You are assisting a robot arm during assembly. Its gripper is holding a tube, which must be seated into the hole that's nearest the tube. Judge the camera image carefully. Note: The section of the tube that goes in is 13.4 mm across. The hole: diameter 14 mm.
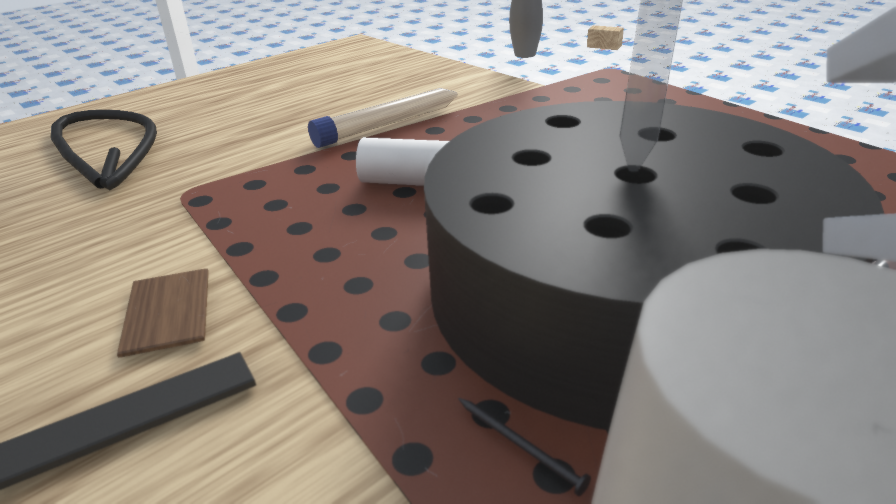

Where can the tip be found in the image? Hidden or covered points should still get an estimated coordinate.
[633, 170]
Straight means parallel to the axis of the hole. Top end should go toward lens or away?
toward
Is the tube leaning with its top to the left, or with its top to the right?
Top to the right
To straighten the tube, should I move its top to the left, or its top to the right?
Top to the left
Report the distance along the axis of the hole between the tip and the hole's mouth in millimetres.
0 mm
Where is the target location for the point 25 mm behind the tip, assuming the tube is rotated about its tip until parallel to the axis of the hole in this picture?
[641, 104]
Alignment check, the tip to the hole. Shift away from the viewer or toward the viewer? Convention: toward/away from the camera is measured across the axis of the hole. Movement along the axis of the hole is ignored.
Toward
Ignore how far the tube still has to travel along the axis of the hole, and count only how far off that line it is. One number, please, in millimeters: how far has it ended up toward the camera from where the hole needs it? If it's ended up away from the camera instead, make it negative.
-2 mm
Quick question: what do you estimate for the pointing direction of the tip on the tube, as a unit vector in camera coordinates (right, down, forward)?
[-0.05, 0.92, 0.40]
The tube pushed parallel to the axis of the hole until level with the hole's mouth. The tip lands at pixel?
[633, 171]
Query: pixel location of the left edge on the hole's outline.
[615, 172]
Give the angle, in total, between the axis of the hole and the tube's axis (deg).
11°
